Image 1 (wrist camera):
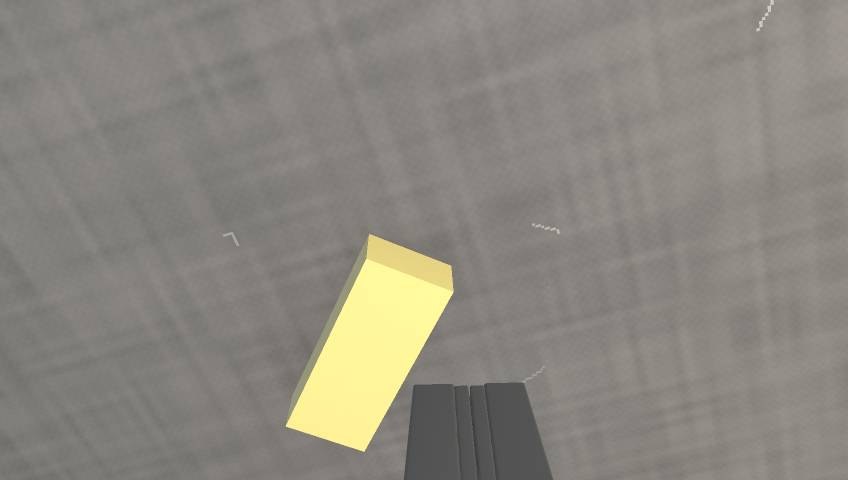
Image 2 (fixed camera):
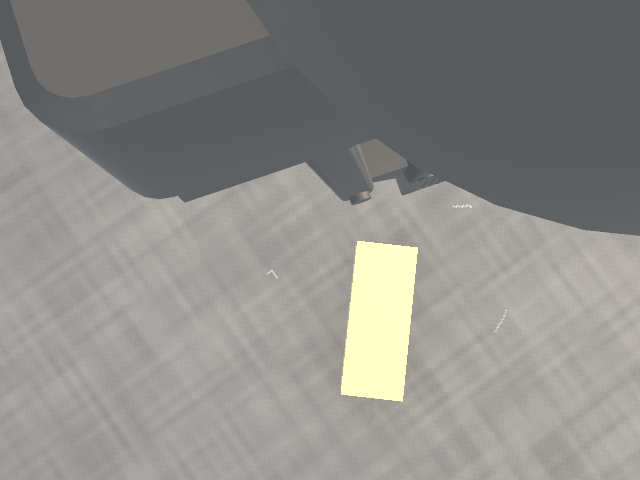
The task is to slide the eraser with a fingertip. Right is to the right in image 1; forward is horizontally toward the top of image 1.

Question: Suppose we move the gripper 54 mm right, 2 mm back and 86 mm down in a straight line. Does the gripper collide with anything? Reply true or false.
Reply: true
